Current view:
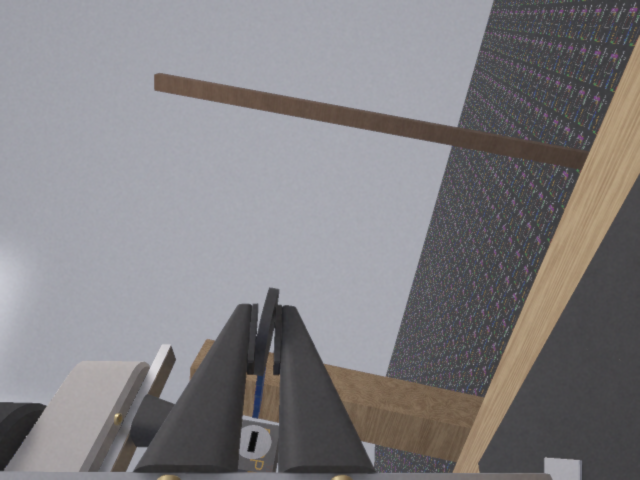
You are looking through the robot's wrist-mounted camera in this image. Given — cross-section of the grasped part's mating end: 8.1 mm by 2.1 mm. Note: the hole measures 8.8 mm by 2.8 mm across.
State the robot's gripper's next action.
It's lined up and straight, so guide it straight in.
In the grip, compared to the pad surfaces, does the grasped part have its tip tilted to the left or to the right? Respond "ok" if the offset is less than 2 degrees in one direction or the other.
left
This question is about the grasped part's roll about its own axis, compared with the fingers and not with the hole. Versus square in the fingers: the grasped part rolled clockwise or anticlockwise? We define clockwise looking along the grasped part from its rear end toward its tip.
clockwise
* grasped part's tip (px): (256, 414)
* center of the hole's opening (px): (253, 441)
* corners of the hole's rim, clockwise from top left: (251, 430), (258, 432), (254, 452), (246, 451)
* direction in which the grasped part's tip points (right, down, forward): [-0.15, 0.82, 0.55]
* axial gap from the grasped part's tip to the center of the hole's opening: 17 mm
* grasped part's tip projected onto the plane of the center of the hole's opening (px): (252, 441)
